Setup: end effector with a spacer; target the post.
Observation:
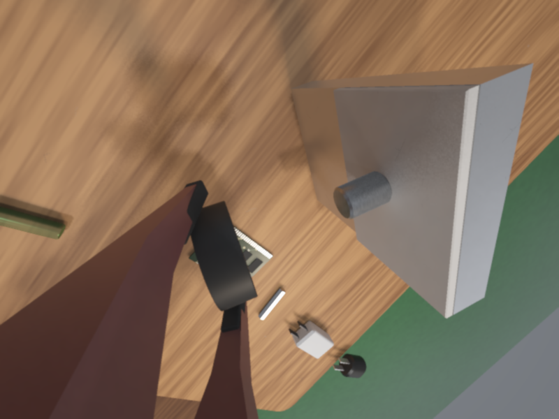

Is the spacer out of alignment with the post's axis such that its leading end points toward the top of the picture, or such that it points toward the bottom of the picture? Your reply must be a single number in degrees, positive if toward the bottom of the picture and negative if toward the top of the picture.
4

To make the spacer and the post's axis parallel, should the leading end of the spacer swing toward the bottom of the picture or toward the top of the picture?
Up

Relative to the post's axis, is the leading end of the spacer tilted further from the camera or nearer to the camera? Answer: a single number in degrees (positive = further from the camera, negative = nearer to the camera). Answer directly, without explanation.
3

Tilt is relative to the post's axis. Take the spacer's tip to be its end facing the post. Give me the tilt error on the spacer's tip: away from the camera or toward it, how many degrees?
Away from the camera, 3°
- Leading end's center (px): [241, 247]
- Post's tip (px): [341, 204]
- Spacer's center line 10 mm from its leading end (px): [217, 256]
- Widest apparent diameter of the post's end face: 31 px
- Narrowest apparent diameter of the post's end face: 12 px
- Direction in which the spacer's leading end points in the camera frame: [0.93, -0.32, 0.19]
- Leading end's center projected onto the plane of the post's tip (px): [339, 203]
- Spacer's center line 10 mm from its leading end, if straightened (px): [218, 257]
